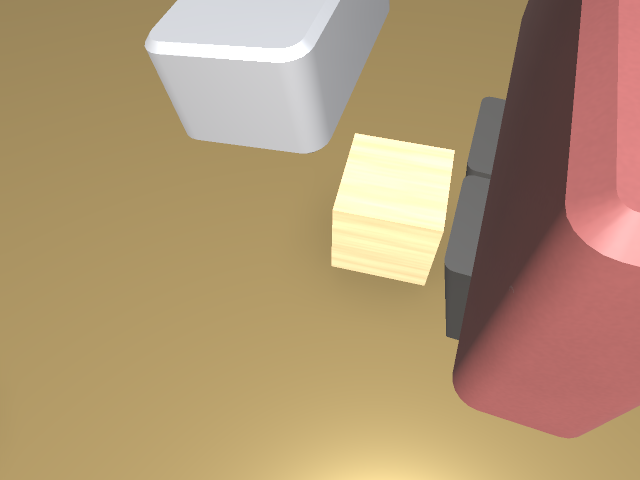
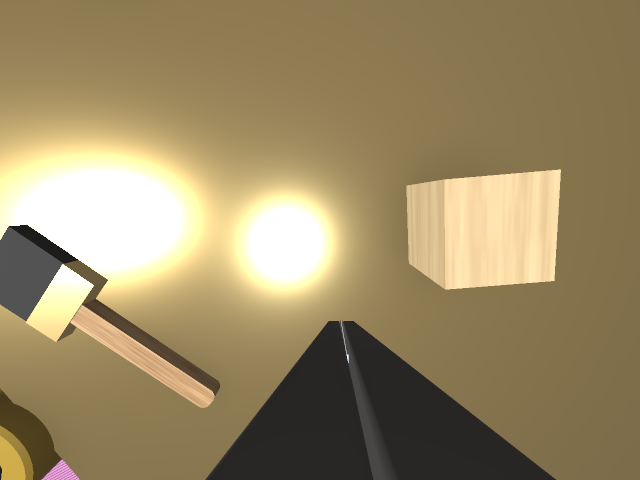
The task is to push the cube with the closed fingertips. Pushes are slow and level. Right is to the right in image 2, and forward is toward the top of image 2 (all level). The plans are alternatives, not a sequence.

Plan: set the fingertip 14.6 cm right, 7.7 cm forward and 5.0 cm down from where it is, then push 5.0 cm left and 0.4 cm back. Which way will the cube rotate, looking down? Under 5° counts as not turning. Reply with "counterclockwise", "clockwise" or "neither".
counterclockwise

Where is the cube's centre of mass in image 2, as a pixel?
(469, 226)

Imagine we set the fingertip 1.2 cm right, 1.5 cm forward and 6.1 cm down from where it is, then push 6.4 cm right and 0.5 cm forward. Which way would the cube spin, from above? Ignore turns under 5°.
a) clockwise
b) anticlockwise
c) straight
b

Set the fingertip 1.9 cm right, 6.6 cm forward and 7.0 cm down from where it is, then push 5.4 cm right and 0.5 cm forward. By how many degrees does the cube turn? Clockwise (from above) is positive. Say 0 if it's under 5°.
37

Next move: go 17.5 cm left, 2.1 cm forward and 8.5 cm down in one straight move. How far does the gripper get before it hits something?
About 17.3 cm

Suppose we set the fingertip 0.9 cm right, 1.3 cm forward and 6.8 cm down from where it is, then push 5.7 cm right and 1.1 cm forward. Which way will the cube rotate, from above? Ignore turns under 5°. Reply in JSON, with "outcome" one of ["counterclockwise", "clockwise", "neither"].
{"outcome": "counterclockwise"}

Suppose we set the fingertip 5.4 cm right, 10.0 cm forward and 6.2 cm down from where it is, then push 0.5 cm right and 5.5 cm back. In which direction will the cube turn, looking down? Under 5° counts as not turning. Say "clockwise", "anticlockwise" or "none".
anticlockwise
